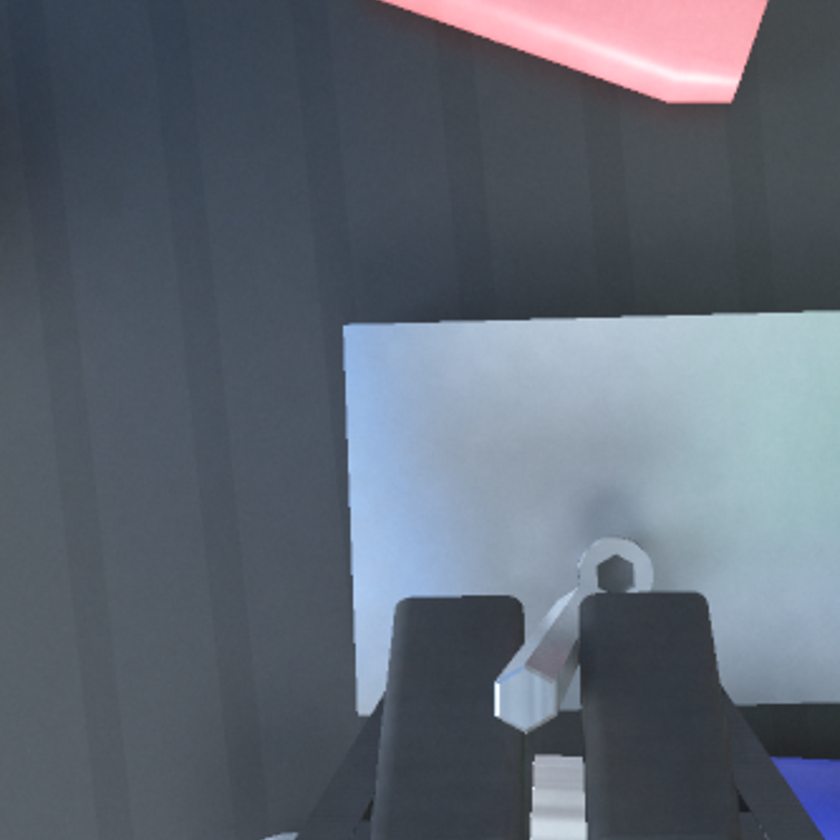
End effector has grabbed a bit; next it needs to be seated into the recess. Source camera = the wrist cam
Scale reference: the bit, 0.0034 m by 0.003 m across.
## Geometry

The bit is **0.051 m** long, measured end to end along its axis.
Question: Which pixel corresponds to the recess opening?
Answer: (616, 575)

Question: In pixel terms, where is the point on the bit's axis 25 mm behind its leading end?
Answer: (558, 643)

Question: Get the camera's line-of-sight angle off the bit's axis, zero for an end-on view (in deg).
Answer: 6°

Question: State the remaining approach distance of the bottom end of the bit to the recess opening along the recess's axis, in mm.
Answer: Unclear when looking along the axis: roughly 23 to 41 mm. A look from the side would help.

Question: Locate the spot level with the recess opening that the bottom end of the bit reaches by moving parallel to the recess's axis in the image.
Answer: (571, 577)

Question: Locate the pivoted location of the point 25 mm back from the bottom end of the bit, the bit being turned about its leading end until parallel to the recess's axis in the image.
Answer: (584, 645)

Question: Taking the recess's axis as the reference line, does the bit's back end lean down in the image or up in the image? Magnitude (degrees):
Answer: 0°

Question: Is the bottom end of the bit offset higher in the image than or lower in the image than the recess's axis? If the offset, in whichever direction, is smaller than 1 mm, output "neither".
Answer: neither

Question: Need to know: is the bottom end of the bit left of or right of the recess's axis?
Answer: Left

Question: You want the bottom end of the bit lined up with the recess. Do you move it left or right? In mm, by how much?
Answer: Right, 4 mm

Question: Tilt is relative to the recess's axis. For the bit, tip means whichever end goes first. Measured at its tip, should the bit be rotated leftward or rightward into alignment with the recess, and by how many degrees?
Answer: Leftward, 4°

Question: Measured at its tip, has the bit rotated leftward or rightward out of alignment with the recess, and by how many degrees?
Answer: Rightward, 4°
